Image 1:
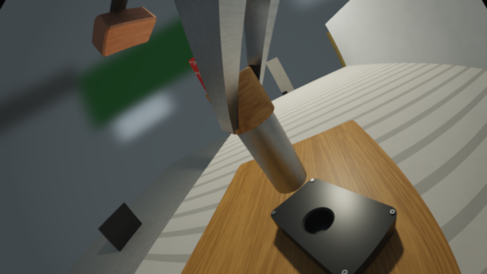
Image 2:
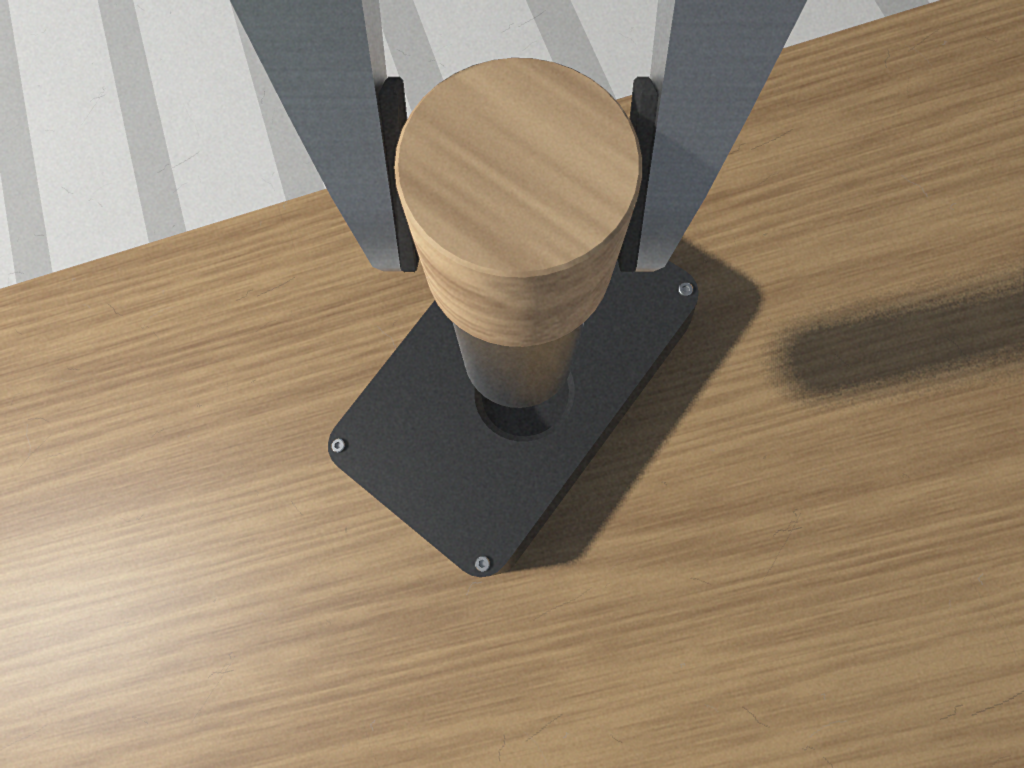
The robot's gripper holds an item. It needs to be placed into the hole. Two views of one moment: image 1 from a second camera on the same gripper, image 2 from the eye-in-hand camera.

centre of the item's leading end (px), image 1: (291, 181)
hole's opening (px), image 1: (317, 220)
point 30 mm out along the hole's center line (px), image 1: (308, 198)
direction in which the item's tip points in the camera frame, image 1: [0.54, 0.76, 0.36]
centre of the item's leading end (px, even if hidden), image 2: (518, 356)
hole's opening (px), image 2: (523, 391)
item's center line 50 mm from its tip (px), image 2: (518, 271)
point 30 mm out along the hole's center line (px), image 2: (509, 367)
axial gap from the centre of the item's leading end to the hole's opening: 54.9 mm
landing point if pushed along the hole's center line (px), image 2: (543, 403)
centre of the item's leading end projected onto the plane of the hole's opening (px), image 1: (312, 225)
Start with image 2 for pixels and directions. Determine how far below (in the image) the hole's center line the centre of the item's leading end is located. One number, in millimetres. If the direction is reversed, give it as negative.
4.3
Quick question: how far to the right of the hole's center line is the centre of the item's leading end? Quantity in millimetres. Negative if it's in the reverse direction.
6.2
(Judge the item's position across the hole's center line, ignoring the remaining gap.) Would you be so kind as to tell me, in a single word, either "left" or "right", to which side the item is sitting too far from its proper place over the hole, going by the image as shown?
right
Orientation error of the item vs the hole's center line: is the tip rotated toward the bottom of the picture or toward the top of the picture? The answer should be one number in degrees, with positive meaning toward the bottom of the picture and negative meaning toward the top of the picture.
1
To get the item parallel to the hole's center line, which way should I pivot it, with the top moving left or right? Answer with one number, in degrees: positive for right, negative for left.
-8
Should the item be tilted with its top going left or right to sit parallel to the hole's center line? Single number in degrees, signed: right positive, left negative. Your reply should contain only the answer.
-8
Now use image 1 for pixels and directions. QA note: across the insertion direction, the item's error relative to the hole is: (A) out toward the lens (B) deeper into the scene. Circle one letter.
A
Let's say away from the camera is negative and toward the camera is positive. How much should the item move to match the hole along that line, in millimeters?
-3.4 mm
